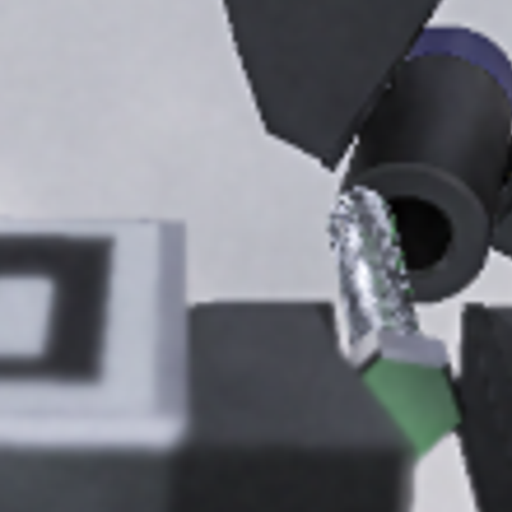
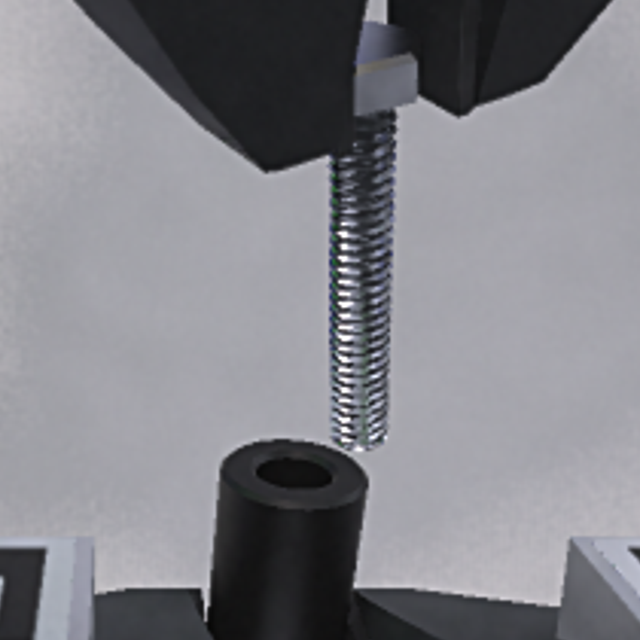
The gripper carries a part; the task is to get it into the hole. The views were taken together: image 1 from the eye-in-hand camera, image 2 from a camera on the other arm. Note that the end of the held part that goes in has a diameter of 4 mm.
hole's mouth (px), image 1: (408, 237)
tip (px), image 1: (359, 215)
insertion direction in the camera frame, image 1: [0.22, -0.46, 0.86]
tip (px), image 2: (358, 435)
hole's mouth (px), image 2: (294, 469)
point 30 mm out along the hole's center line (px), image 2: (346, 22)
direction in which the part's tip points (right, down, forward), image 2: [0.11, 0.75, 0.66]
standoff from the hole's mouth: 3.6 mm
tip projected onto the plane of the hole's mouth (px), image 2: (352, 481)
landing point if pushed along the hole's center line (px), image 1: (367, 190)
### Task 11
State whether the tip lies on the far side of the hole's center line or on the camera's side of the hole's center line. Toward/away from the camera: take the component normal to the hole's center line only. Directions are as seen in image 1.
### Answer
camera's side
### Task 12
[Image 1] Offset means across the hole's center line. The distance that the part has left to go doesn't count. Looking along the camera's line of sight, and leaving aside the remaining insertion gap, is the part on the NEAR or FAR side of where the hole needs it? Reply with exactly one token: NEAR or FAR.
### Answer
NEAR
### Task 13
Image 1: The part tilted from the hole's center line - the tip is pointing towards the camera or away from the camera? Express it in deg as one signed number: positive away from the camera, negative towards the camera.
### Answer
9
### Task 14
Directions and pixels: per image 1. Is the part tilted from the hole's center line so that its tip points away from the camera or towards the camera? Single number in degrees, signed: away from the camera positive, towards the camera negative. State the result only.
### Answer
9
